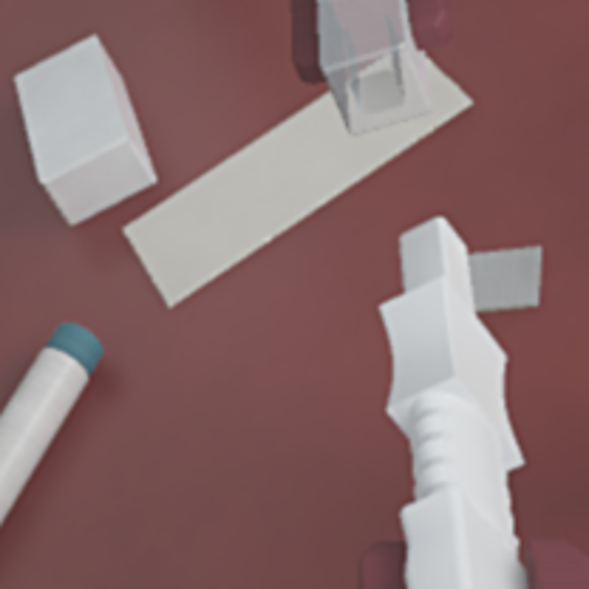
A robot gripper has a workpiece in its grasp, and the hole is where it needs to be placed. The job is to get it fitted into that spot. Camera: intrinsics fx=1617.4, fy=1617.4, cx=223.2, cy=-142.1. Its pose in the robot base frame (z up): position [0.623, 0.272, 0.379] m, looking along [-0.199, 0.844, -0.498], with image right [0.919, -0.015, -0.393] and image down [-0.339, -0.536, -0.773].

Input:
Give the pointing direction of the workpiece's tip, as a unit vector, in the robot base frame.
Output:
[0.00, 0.99, -0.14]
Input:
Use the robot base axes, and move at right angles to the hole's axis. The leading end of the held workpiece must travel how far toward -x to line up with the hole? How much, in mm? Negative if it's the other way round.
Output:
4
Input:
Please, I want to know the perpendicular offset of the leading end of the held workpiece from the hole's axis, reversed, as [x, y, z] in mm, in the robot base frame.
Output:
[-4.0, 0.0, 0.4]
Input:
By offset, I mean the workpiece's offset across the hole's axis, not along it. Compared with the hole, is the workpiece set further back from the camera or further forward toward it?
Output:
Further forward
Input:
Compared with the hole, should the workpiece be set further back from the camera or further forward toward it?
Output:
Further back
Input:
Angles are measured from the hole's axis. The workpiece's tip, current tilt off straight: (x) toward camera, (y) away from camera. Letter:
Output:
y
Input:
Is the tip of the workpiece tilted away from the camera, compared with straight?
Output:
Yes
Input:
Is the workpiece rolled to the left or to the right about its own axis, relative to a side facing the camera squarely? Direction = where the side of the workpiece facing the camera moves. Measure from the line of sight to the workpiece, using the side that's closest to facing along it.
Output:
left
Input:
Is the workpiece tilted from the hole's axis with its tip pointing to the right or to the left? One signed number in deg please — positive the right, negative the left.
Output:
0.5
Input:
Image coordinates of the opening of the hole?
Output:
(377, 92)
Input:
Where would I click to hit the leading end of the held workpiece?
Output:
(432, 242)
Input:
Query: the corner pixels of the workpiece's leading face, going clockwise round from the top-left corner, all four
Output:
(397, 236), (441, 214), (467, 249), (423, 271)
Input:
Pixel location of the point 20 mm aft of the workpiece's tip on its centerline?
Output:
(449, 387)
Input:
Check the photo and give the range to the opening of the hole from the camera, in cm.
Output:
18.9 cm
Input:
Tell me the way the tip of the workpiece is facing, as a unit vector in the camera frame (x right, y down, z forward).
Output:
[0.04, -0.42, 0.91]
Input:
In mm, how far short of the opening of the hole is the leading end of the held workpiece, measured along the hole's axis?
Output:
28 mm
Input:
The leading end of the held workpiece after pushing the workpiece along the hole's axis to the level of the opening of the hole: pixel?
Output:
(411, 84)
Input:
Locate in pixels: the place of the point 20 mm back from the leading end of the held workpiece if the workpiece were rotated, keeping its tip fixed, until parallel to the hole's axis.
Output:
(452, 392)
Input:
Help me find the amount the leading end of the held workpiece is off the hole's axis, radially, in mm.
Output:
4
